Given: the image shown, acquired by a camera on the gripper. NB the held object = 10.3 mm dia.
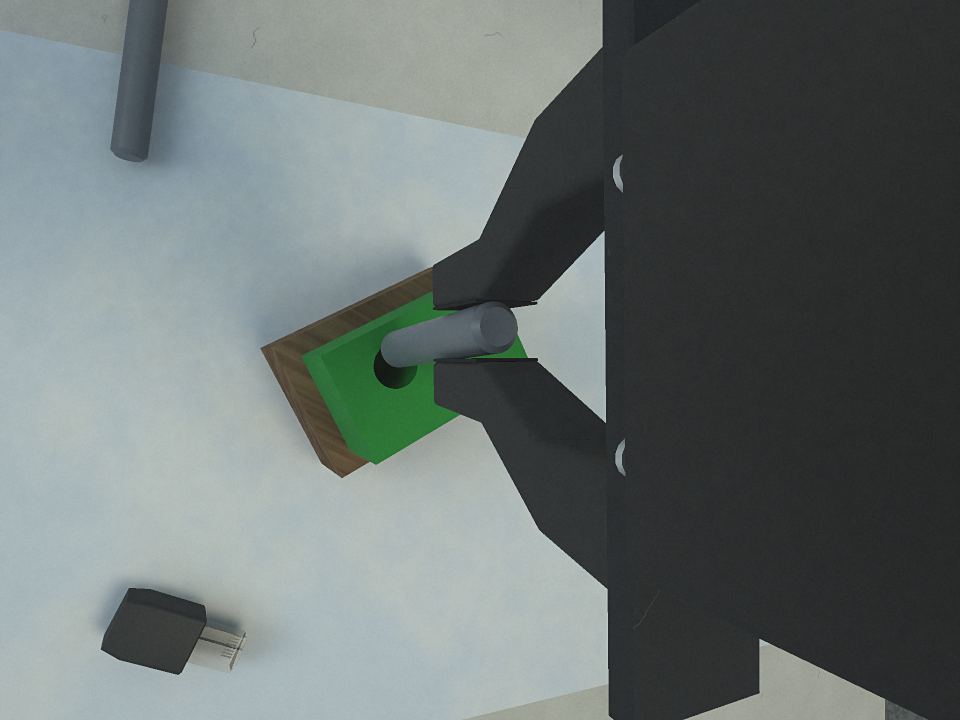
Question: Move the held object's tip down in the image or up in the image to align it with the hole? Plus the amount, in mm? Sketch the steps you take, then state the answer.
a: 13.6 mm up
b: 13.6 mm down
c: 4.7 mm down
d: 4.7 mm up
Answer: Tip at (397, 349), hole at (395, 366)
Gap along the axis ≈ 1.6 mm
Pushed straight in, it lands at (395, 349)
Its miss has a component of 16.7 px up in the image
Scale that way ≈ 3.55 px/mm
Offset = 16.7 / 3.55 = 4.7 mm
So: c

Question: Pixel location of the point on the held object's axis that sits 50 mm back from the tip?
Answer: (473, 332)

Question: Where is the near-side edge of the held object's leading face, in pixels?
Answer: (384, 349)

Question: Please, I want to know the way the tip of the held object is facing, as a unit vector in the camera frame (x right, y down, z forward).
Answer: [-0.44, 0.06, 0.89]
